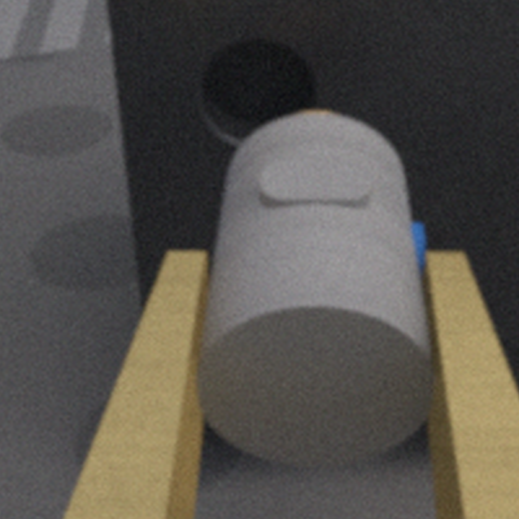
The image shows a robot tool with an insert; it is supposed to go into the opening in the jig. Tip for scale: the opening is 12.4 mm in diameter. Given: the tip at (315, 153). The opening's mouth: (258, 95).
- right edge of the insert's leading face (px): (366, 151)
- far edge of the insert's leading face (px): (318, 193)
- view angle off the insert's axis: 36°
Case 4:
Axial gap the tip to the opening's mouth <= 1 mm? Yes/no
no
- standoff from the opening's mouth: 11 mm
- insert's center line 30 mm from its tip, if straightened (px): (337, 340)
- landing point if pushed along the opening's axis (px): (310, 105)
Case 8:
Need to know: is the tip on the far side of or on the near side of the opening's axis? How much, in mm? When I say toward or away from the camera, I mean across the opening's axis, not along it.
far side, 2 mm
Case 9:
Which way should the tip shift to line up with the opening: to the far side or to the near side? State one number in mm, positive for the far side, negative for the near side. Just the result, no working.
-2
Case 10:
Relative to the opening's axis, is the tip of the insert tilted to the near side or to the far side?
near side
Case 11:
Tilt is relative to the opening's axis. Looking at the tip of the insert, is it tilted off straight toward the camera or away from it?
Toward
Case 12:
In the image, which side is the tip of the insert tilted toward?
Right
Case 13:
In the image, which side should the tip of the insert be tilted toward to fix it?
Left
